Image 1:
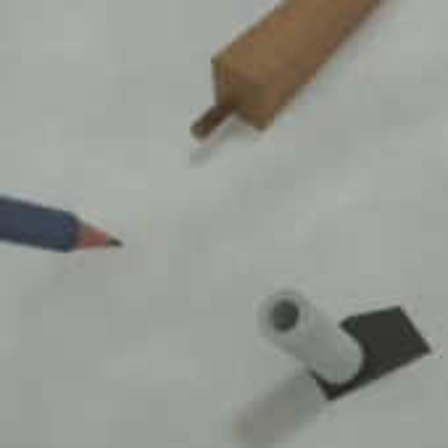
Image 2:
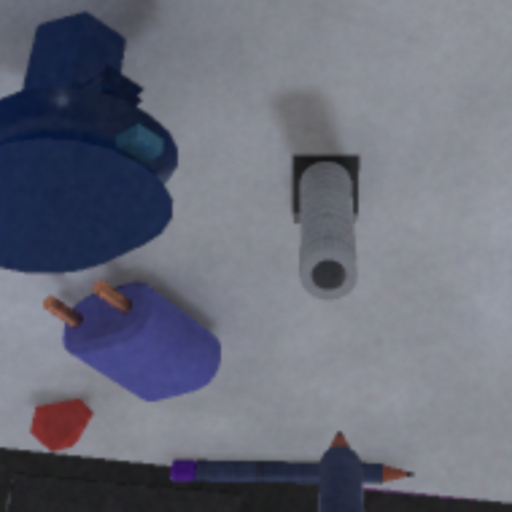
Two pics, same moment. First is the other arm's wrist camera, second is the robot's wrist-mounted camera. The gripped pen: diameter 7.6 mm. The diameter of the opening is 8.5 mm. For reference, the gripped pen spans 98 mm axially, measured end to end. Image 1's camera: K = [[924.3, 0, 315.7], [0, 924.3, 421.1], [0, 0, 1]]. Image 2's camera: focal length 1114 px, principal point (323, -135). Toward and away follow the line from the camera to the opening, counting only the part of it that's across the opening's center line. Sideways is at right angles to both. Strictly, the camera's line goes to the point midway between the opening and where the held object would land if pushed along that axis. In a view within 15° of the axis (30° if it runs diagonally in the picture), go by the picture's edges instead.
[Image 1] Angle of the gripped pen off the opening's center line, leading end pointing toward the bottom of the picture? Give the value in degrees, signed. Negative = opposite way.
-17

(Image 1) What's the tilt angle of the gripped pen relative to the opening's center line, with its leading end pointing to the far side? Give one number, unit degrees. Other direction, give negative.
-5

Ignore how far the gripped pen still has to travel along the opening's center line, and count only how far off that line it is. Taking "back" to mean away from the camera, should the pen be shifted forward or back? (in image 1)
forward

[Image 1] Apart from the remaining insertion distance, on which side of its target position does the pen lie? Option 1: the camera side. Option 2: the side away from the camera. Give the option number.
2

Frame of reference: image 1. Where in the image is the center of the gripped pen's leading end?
(121, 244)

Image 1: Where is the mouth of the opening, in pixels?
(283, 315)

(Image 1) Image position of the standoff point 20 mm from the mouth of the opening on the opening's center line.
(249, 289)

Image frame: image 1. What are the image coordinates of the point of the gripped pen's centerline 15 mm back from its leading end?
(58, 230)

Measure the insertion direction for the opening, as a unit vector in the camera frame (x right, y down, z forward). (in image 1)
[0.36, 0.20, 0.91]

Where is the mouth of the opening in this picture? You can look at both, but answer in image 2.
(328, 275)

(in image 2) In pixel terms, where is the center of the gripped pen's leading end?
(339, 432)

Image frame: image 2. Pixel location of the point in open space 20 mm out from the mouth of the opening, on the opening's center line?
(330, 329)

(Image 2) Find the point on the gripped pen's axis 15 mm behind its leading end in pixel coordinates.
(340, 472)

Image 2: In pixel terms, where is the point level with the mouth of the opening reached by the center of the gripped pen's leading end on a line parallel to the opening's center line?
(332, 242)

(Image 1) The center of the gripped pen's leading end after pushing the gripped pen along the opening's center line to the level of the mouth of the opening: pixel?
(254, 335)
